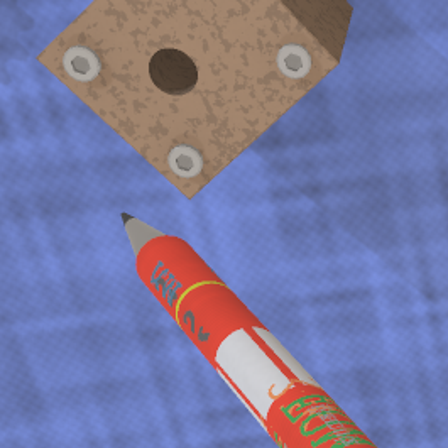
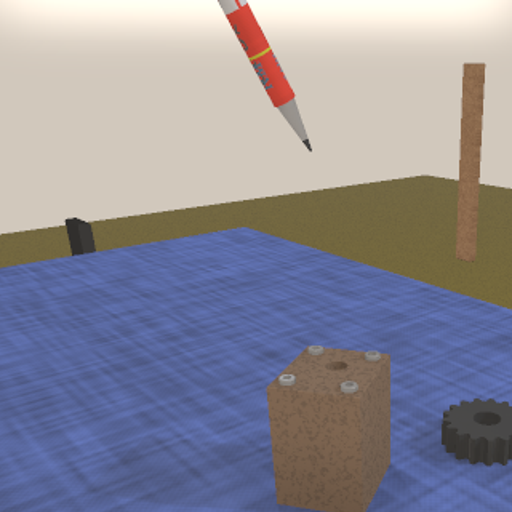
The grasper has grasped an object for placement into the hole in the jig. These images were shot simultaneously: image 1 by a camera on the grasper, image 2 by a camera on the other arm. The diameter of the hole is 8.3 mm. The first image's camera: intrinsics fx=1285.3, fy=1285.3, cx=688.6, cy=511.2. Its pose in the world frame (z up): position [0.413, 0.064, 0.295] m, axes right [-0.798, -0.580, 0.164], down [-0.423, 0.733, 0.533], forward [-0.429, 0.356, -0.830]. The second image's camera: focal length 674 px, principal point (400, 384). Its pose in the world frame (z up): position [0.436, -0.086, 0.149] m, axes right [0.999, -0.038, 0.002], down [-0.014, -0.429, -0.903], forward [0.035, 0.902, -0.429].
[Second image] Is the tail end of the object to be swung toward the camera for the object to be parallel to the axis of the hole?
no
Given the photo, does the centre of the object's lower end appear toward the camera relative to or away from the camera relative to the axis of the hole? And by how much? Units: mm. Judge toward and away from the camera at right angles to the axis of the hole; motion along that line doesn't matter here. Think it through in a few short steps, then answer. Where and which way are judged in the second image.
The second image: leading end at (311, 151), hole at (336, 365)
The first image: leading end at (123, 214), hole at (173, 72)
Let g be the gap along the axis, d the offset away from the second image's camera, and s the offset to the right in the second image
s ≈ -5.2 mm
In the second image it looks 67.7 mm out along the axis: 0.92 g + 0.4 d = 67.7
In the first image it looks 18.8 mm out along the axis: 0.3 g + 0.94 d + 0.17 s = 18.8
Solving: g = 74.9 mm, d = -3.0 mm
Answer: 3.0 mm toward
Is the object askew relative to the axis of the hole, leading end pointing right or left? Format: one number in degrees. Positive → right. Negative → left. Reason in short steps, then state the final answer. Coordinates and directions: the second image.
Leading end at (311, 151)
30 mm back along its center line: (261, 56)
If it were straight, that would be at (305, 44)
The difference has a component of 44.2 px left
At about 3.46 px/mm, that's 44.2 / 3.46 = 12.8 mm
Its tail end leans asin(12.8 / 30) = 25° that way, so its leading end points right
Answer: 25
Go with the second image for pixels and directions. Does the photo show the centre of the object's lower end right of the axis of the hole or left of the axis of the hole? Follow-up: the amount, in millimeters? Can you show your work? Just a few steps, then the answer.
Leading end at (311, 151), hole at (336, 365)
Gap along the axis ≈ 75.4 mm
Pushed straight in, it lands at (322, 369)
Its miss has a component of 14.2 px left
Scale that way ≈ 2.75 px/mm
Offset = 14.2 / 2.75 = 5.2 mm
Answer: 5.2 mm left
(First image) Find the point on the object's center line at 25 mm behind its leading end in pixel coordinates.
(189, 290)
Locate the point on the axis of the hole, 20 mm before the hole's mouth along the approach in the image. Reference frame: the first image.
(152, 102)
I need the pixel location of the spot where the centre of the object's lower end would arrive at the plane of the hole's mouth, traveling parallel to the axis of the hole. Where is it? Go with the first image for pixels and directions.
(208, 70)
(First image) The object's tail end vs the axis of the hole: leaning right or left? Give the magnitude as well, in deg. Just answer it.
27° right
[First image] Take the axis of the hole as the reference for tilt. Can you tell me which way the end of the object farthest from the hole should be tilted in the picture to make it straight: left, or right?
Left
